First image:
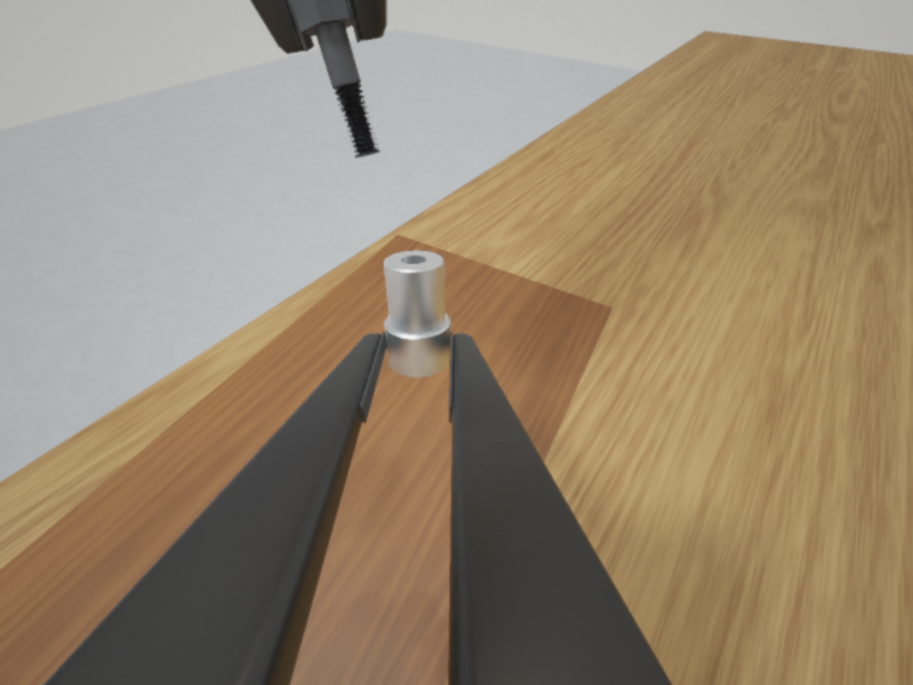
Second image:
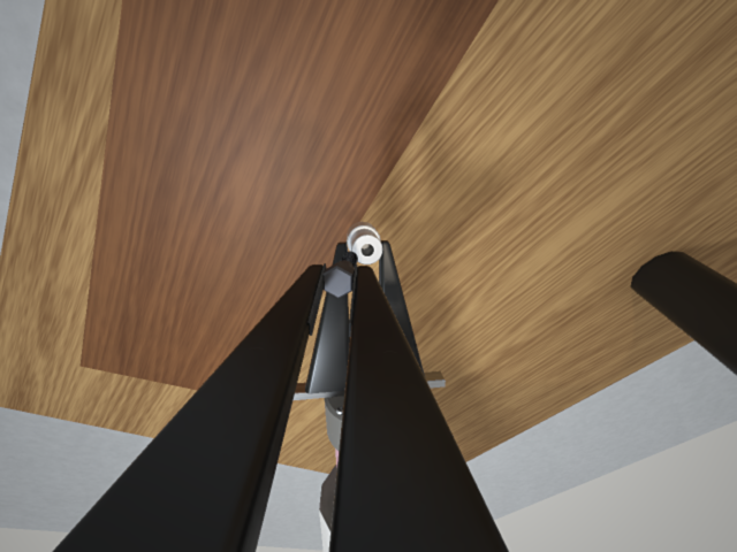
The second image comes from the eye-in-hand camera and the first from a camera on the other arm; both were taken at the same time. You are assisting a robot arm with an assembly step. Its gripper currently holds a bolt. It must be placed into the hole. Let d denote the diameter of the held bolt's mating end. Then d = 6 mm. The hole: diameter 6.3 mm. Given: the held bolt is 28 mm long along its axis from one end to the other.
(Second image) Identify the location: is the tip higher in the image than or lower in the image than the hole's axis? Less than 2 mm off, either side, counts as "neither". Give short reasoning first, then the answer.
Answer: Tip at (350, 258), hole at (367, 250)
Gap along the axis ≈ 22.3 mm
Pushed straight in, it lands at (348, 244)
Its miss has a component of 6.0 px up in the image
Scale that way ≈ 2.1 px/mm
Offset = 6.0 / 2.1 = 2.9 mm
So: higher
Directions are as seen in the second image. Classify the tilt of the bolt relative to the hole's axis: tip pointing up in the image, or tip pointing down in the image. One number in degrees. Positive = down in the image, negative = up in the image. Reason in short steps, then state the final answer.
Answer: Tip at (350, 258)
20 mm back along its center line: (341, 275)
If it were straight, that would be at (354, 274)
The difference has a component of 0.2 px down in the image
At about 2.85 px/mm, that's 0.2 / 2.85 = 0.1 mm
Its tail end leans asin(0.1 / 20) = 0° that way
So: 0
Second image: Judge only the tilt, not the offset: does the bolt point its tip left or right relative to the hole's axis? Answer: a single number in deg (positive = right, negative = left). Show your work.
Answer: Tip at (350, 258)
20 mm back along its center line: (341, 275)
If it were straight, that would be at (354, 274)
The difference has a component of 12.3 px left
At about 3.03 px/mm, that's 12.3 / 3.03 = 4.1 mm
Its tail end leans asin(4.1 / 20) = 12° that way, so its tip points right
So: +12
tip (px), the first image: (367, 155)
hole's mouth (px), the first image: (413, 259)
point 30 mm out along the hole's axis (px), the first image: (404, 113)
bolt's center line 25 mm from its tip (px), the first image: (323, 5)
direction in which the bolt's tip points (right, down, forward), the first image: [0.20, 0.83, 0.51]
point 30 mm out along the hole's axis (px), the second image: (376, 270)
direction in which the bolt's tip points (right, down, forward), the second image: [0.09, -0.33, 0.94]
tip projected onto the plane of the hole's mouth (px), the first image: (378, 255)
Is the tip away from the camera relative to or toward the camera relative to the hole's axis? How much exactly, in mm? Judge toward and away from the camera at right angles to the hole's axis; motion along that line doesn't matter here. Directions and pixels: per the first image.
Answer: away, 4.4 mm
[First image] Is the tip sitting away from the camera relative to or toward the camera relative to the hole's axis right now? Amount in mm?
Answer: away, 4.4 mm
